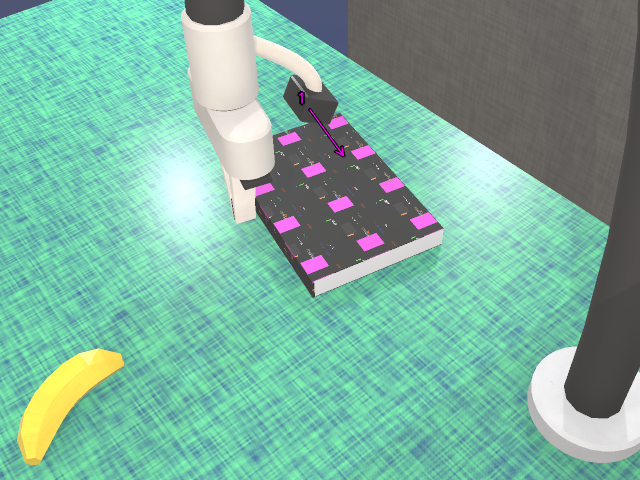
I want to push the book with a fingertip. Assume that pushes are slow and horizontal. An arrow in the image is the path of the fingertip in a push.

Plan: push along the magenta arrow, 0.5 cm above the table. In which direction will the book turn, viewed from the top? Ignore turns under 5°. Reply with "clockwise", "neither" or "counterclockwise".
clockwise
